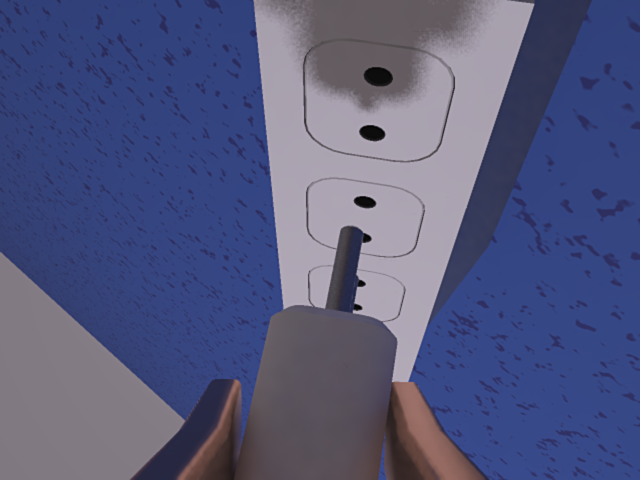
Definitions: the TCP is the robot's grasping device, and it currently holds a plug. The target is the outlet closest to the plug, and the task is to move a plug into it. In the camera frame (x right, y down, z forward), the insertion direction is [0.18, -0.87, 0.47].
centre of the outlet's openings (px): (375, 106)
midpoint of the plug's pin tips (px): (350, 253)
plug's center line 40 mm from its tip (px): (313, 455)
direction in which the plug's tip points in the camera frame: [0.18, -0.87, 0.47]
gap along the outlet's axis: 0.0334 m
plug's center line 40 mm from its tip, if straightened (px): (313, 455)
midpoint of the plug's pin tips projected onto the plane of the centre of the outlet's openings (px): (375, 119)
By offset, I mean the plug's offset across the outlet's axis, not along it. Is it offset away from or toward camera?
Away
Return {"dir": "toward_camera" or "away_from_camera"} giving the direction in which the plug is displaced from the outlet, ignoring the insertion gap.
{"dir": "away_from_camera"}
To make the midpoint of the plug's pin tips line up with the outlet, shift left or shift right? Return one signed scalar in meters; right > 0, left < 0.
-0.0005
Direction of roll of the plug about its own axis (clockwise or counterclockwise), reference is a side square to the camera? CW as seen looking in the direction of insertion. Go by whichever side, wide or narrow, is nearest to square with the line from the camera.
counterclockwise
